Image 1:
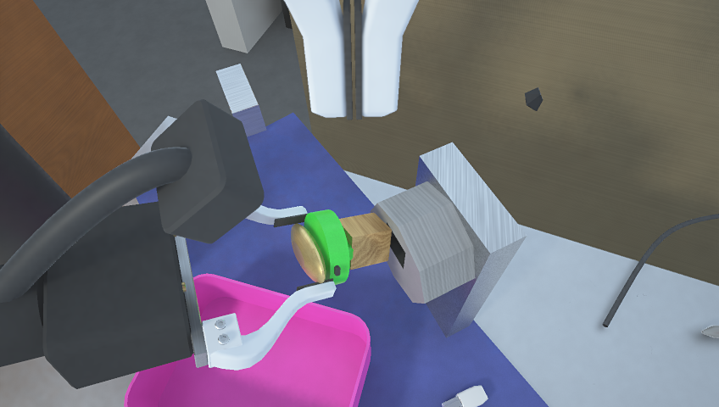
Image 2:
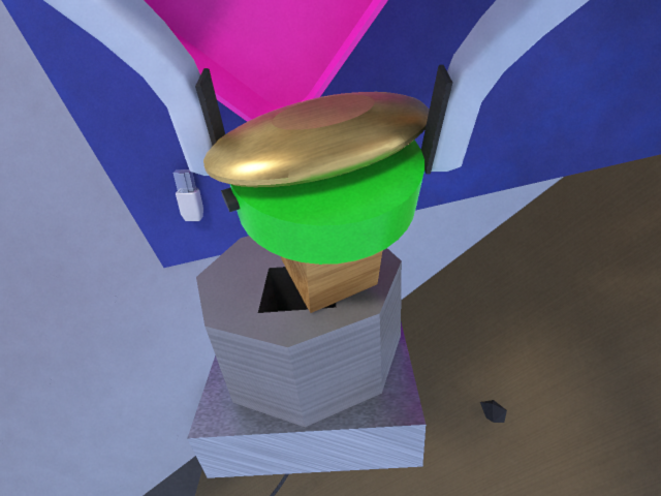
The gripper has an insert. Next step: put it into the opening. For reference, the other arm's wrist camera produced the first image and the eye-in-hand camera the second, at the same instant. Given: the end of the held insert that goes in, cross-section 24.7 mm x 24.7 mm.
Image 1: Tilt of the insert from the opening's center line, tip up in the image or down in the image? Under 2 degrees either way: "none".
Down
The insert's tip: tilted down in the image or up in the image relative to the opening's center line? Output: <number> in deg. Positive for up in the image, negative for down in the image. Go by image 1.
-11
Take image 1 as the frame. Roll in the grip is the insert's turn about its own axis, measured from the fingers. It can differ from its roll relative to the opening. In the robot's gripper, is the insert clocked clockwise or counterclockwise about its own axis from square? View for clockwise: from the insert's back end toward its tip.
Counterclockwise
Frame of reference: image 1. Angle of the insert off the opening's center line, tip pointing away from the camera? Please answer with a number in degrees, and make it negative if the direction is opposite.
14
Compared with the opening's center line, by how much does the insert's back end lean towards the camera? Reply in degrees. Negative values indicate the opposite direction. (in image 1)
14
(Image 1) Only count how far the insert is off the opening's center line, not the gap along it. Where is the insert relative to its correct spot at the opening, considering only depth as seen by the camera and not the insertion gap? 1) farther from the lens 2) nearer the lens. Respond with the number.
1
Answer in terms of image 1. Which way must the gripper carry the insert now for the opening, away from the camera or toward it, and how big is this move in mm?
Toward the camera, 4.2 mm.
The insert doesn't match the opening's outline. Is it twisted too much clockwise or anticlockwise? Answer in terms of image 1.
anticlockwise
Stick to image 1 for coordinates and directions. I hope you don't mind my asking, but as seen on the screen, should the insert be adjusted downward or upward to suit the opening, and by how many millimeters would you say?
Downward, 9.8 mm
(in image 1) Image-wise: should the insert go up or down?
Down
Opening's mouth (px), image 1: [395, 245]
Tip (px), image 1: [381, 236]
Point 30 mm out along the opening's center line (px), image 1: [355, 264]
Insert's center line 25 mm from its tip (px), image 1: [348, 243]
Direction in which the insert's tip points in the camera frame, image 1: [0.90, -0.15, 0.41]
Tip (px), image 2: [328, 273]
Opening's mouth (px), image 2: [299, 285]
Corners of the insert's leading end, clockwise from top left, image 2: [283, 262], [342, 239], [374, 285], [311, 312]
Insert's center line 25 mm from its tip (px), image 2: [327, 222]
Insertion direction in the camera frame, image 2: [0.09, 0.85, 0.52]
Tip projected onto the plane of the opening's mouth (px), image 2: [329, 283]
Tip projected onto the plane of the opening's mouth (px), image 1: [387, 233]
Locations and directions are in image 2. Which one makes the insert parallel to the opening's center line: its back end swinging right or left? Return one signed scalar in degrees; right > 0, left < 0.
-3
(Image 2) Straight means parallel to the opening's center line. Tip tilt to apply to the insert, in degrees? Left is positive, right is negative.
-3°
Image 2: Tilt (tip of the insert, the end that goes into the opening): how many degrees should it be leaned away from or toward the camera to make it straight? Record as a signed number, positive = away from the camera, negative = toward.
-17°
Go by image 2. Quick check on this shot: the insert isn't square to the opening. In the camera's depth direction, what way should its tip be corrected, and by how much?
Toward the camera, 17°
